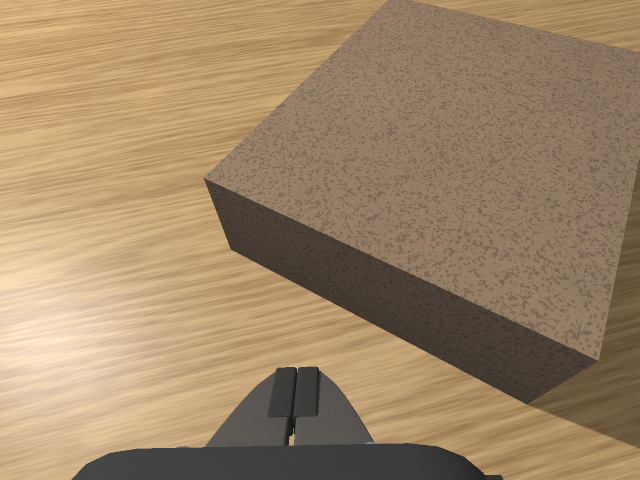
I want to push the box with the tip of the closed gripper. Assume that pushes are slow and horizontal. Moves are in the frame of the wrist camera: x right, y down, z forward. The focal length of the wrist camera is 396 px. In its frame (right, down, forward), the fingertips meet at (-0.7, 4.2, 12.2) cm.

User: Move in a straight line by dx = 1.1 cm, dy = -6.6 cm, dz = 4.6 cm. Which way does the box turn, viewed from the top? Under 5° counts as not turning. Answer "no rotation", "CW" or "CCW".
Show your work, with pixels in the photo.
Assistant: The push goes from (297, 376) to (330, 184).
In the photo, it goes mostly up.
The center of mass is at (444, 153). Projected to the push's height, it's at (452, 126).
The push's line passes left of the center of mass.
Pushing up, left of the center of mass, turns it clockwise.
Answer: CW

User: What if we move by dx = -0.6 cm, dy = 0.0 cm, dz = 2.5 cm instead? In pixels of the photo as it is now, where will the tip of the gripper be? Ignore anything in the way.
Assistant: (284, 353)

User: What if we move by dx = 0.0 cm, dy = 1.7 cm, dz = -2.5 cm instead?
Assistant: (292, 479)

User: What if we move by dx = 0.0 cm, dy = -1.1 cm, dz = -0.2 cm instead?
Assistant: (297, 341)

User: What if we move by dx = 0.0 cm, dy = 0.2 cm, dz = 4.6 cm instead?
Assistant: (303, 344)
